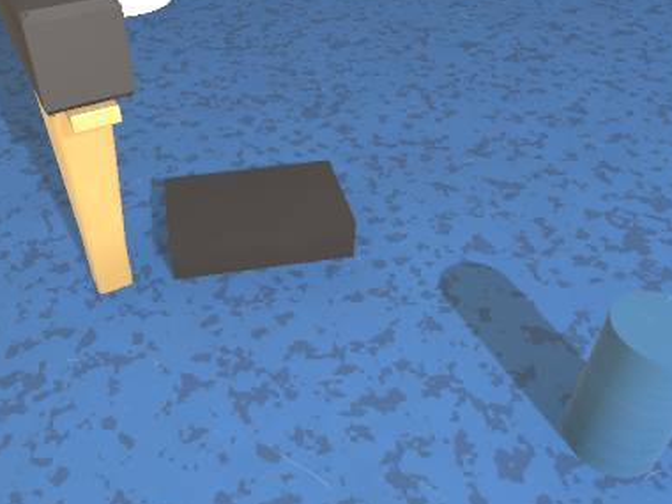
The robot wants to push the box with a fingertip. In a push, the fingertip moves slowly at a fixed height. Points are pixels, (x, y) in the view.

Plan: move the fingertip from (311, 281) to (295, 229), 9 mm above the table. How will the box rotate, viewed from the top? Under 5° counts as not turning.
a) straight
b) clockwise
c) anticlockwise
c
